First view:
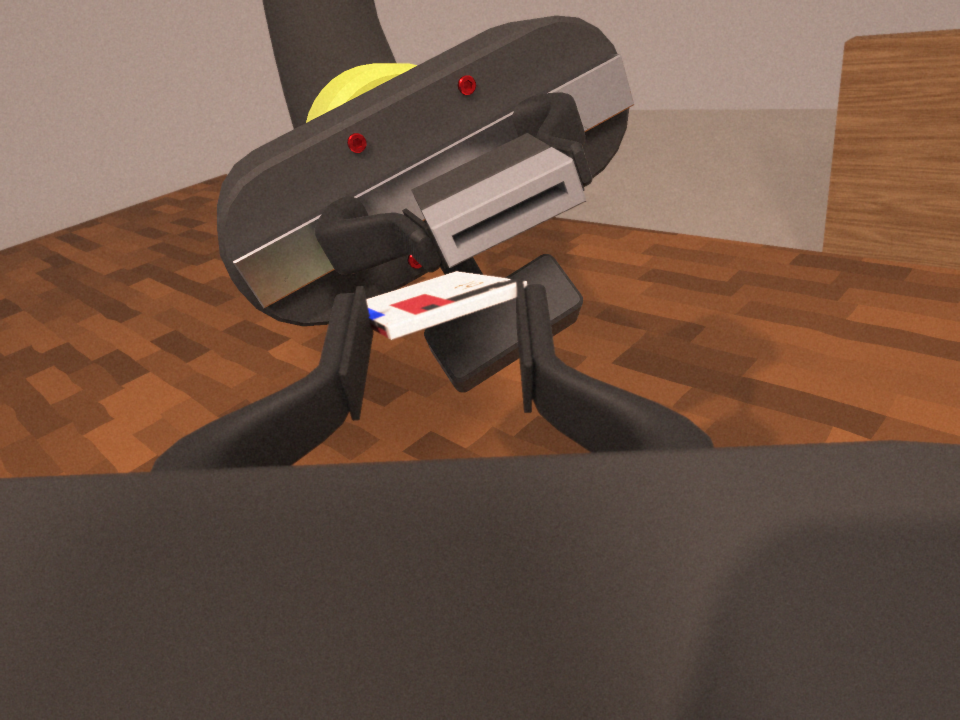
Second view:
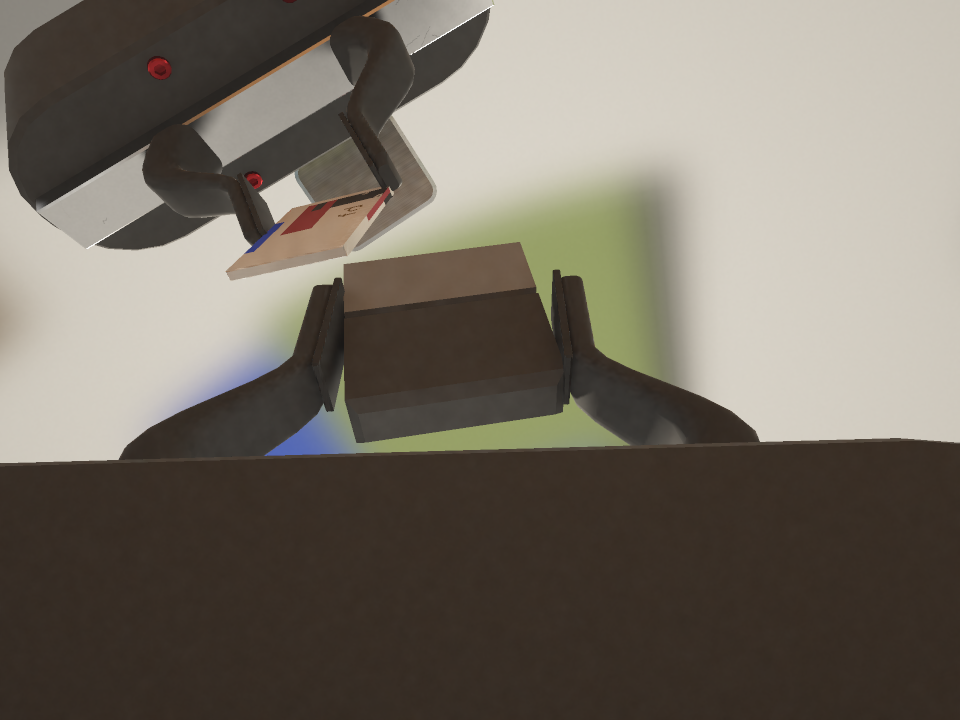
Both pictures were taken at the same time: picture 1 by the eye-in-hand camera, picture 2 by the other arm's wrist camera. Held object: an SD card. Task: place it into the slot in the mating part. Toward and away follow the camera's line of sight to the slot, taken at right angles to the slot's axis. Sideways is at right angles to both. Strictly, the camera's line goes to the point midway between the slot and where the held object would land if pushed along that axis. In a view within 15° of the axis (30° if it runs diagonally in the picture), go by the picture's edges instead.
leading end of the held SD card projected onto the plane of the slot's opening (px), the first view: (401, 287)
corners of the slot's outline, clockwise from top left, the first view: (451, 235), (563, 180), (568, 194), (457, 248)
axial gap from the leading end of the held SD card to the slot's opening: 3 mm

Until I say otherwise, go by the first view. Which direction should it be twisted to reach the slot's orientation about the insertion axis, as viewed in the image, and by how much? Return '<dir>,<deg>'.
counterclockwise,13

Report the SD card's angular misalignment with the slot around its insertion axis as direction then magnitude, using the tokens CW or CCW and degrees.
CW 13

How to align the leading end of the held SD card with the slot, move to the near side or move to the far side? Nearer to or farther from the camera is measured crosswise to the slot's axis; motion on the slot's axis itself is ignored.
near side

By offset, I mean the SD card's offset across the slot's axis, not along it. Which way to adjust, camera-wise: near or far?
Near.

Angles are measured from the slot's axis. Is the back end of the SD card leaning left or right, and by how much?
Right, 17°

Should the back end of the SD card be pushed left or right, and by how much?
Left, 17°

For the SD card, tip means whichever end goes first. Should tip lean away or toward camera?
toward

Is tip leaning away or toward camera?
away
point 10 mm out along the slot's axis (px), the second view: (429, 242)
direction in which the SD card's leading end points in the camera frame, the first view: [-0.39, -0.17, 0.90]

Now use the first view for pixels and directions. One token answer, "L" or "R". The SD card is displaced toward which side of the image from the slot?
L
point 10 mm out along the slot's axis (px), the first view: (523, 229)
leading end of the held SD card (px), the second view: (284, 264)
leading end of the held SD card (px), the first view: (403, 293)
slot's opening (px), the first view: (510, 215)
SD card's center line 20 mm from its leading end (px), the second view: (323, 221)

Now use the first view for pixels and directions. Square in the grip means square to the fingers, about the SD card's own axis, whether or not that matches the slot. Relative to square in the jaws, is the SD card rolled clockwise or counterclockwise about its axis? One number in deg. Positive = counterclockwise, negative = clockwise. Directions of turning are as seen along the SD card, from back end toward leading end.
+12
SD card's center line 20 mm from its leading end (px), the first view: (436, 302)
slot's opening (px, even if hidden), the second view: (434, 273)
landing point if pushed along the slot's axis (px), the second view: (283, 274)
